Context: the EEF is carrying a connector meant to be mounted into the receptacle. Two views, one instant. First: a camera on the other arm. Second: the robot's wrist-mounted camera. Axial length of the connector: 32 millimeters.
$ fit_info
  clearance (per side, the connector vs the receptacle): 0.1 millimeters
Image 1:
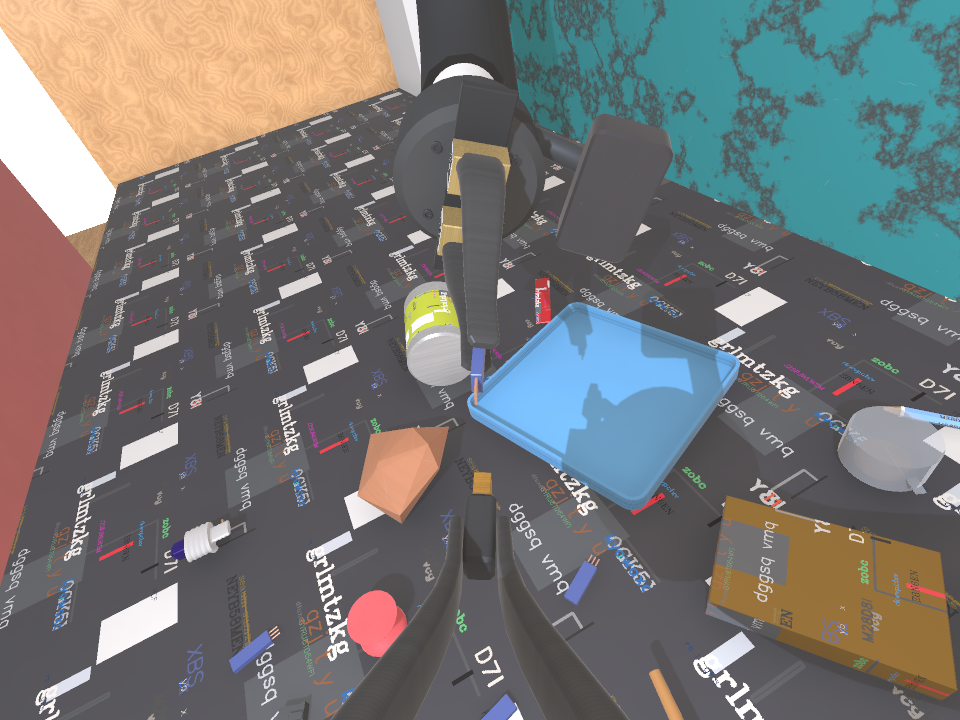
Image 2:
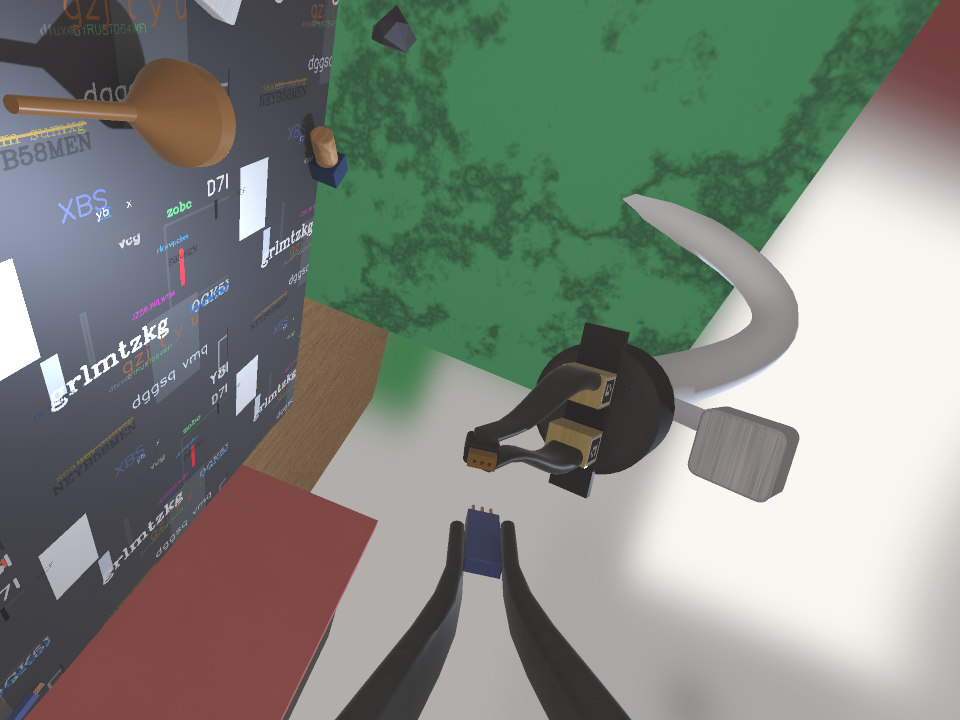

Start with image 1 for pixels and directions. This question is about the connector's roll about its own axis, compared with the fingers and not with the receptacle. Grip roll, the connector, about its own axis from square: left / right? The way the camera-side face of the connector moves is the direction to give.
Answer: Left

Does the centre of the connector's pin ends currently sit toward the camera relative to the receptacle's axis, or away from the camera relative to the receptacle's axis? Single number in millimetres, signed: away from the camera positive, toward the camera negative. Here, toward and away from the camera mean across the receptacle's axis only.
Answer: -0.6
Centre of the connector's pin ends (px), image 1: (475, 398)
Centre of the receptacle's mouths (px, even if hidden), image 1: (483, 480)
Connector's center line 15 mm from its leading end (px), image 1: (478, 362)
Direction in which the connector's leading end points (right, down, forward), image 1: [-0.05, 0.73, -0.69]
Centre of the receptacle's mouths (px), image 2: (481, 463)
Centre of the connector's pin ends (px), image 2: (482, 508)
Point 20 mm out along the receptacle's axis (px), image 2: (482, 485)
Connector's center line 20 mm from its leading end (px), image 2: (482, 542)
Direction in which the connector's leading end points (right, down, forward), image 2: [0.00, -0.13, 0.99]
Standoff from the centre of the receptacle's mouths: 27.6 mm
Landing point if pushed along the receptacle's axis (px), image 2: (482, 473)
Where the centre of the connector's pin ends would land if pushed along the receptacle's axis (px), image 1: (469, 478)
